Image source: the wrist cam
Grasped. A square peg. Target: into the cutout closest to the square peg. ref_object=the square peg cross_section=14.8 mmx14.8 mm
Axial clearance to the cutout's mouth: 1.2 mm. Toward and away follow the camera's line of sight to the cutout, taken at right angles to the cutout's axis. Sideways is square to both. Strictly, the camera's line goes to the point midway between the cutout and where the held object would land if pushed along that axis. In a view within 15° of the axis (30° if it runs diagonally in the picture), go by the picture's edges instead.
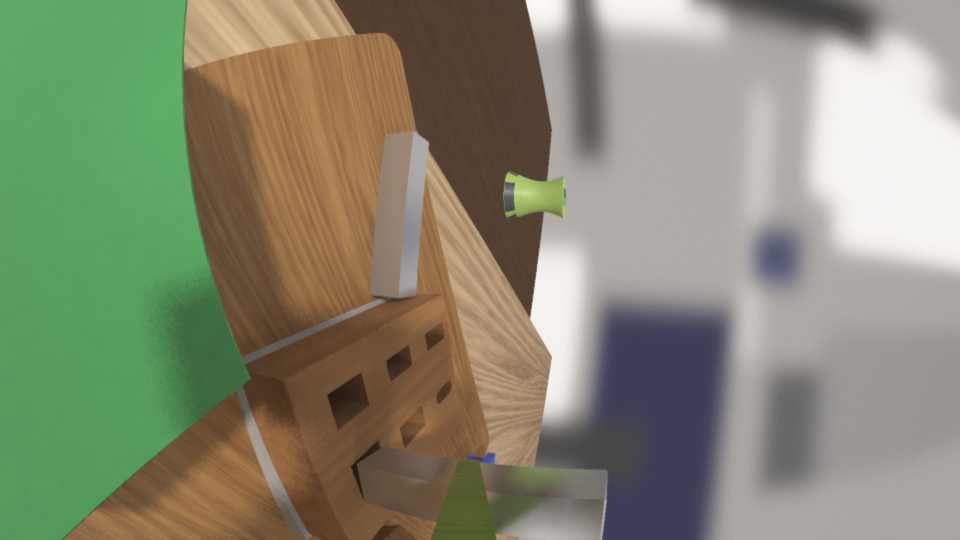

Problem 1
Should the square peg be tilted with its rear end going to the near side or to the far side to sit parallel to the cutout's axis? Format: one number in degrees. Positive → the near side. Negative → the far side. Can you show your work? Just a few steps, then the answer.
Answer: If it were straight, the square peg would be seen about 56° from end-on
It's seen about 55° from end-on
Its rear end leans 56 - 55 = 1° to the near side, so its tip points to the far side
Answer: -1
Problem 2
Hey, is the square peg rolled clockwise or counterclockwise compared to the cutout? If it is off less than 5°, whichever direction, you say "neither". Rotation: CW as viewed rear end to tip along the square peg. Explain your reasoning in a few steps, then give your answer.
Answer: Across its tip, its midline runs from (369, 455) to (376, 489)
Matched to the cutout, that would run from (367, 457) to (378, 487)
So it's rolled about 11° clockwise
Answer: Clockwise
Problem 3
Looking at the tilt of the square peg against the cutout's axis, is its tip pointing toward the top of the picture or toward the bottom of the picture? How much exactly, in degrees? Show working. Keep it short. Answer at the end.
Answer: Tip at (373, 473)
50 mm back along its center line: (523, 501)
If it were straight, that would be at (523, 503)
The difference has a component of 1.8 px toward the top of the picture
At about 3.41 px/mm, that's 1.8 / 3.41 = 0.5 mm
Its rear end leans asin(0.5 / 50) = 1° that way, so its tip points toward the bottom of the picture
Answer: 1° down
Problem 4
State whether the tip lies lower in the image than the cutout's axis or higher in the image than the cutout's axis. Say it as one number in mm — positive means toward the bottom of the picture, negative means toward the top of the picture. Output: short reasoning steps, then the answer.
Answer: Tip at (373, 473), cutout at (371, 471)
Gap along the axis ≈ 1.2 mm
Pushed straight in, it lands at (370, 472)
Its miss has a component of 1.7 px toward the bottom of the picture
Scale that way ≈ 2.82 px/mm
Offset = 1.7 / 2.82 = 0.6 mm
Answer: +0.6
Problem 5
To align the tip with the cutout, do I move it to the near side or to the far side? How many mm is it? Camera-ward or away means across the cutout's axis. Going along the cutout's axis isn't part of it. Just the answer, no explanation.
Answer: 0.6 mm to the far side
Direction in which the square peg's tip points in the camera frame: [-0.94, 0.07, 0.34]
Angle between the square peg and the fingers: 70°
